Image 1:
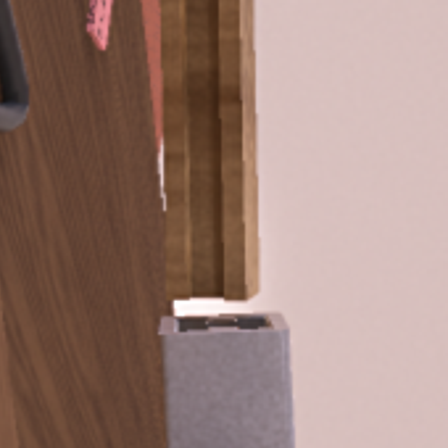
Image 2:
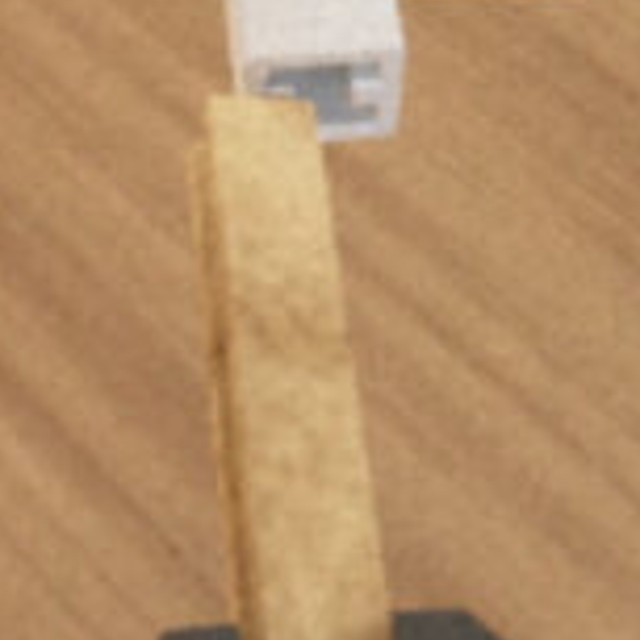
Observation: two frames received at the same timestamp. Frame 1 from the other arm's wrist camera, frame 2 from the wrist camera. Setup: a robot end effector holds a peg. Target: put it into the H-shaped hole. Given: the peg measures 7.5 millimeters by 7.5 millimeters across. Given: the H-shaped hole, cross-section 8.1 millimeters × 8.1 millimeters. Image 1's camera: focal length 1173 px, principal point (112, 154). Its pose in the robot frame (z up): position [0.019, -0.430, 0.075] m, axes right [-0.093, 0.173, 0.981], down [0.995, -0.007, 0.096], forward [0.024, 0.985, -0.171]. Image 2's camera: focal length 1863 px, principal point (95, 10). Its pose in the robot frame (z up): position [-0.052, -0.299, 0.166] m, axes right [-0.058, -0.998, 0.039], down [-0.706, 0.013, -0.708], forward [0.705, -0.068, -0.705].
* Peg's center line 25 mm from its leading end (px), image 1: (208, 32)
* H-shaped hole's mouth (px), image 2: (321, 98)
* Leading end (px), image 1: (214, 296)
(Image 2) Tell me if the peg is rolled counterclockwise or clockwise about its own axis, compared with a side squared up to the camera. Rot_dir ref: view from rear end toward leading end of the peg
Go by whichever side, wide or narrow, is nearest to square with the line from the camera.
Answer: Clockwise
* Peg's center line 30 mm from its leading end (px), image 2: (297, 532)
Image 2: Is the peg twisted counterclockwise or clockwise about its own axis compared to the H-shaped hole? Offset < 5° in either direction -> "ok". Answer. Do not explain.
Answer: Clockwise
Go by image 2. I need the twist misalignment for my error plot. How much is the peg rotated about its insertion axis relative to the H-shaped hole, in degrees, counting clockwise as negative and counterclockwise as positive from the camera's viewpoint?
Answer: -13°
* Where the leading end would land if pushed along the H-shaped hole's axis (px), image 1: (215, 314)
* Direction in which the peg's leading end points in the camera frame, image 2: [-0.05, -0.78, 0.62]
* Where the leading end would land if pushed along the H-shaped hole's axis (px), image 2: (246, 108)
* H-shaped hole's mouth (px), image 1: (222, 322)
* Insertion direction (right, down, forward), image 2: [-0.05, -0.80, 0.60]
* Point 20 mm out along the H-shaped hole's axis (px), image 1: (211, 101)
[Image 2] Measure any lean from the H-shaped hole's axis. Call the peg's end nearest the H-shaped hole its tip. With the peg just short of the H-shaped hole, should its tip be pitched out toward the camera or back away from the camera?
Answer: Out toward the camera
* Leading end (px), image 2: (248, 129)
